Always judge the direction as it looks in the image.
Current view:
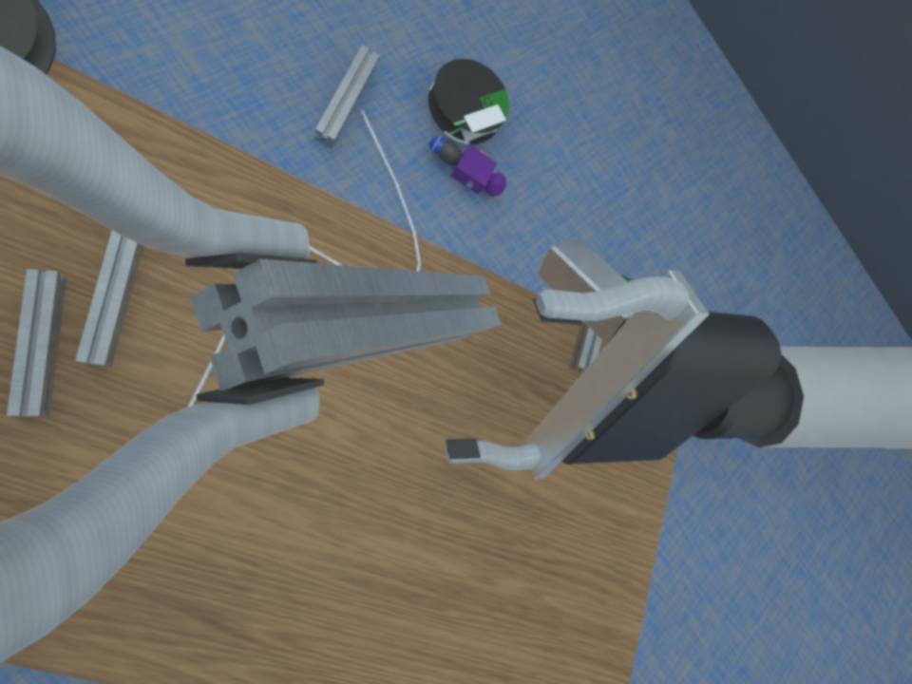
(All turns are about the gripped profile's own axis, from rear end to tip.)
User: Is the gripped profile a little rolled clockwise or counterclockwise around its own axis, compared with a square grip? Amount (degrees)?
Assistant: counterclockwise, 18°
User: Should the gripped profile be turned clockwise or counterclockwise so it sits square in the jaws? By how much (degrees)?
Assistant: clockwise, 18°
